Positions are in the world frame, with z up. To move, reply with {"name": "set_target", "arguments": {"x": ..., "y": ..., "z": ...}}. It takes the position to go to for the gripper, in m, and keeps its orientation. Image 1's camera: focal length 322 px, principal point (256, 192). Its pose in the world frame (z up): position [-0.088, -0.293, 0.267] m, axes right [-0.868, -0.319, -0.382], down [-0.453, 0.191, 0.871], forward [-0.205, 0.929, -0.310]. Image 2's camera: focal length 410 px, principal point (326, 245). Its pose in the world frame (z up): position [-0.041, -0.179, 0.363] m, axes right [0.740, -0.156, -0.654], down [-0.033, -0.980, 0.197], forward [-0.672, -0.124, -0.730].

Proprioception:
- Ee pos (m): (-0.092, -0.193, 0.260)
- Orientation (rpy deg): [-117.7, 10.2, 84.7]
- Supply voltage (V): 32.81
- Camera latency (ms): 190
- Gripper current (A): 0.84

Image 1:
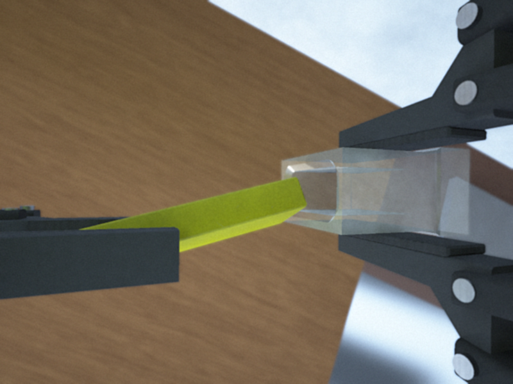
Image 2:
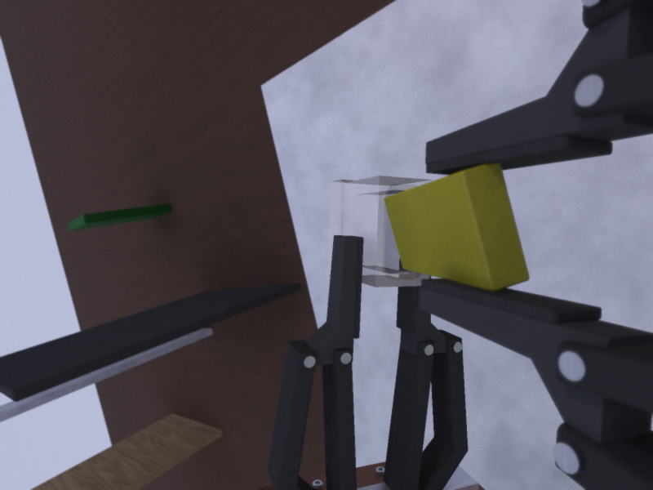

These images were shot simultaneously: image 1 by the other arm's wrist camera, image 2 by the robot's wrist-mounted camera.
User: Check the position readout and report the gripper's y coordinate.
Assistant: -0.193
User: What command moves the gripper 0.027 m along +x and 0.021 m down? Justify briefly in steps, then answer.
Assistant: Now at (-0.092, -0.193, 0.260)
Move by (0.027, 0.000, -0.021)
x: -0.092 + 0.027 = -0.065
y: -0.193 + 0.000 = -0.193
z: 0.260 - 0.021 = 0.239
Final answer: {"name": "set_target", "arguments": {"x": -0.065, "y": -0.193, "z": 0.239}}
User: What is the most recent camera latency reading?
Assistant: 190 ms
